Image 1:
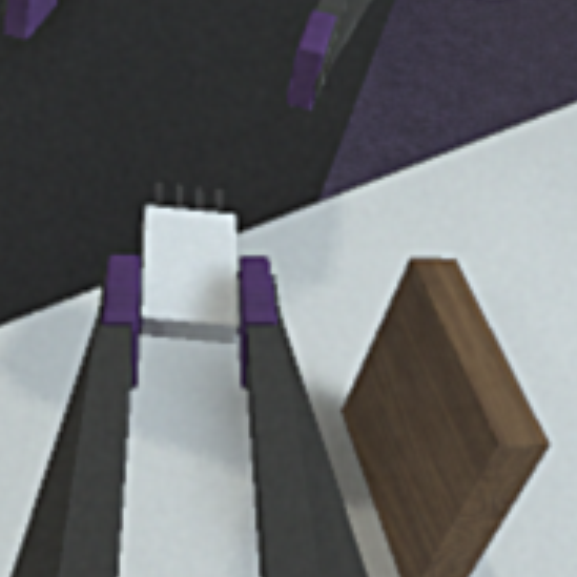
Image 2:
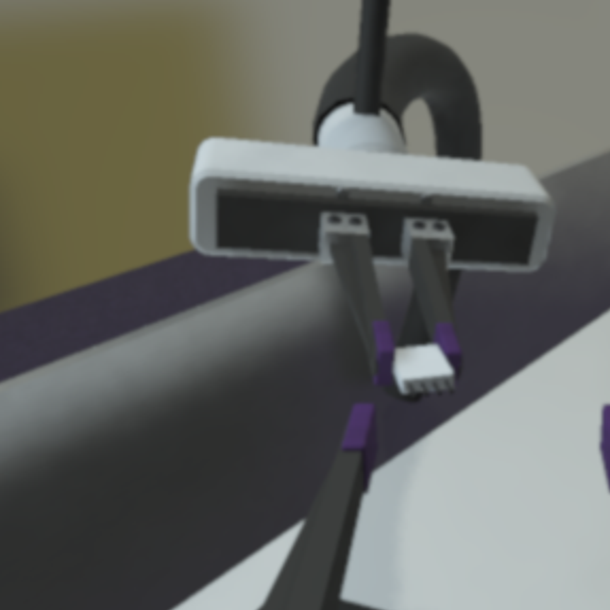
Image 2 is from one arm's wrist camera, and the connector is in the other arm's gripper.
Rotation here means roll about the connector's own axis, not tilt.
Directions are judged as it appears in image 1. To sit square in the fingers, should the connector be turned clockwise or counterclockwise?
Counterclockwise
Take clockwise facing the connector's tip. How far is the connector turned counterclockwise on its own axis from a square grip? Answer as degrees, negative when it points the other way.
8
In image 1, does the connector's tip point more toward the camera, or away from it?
Away
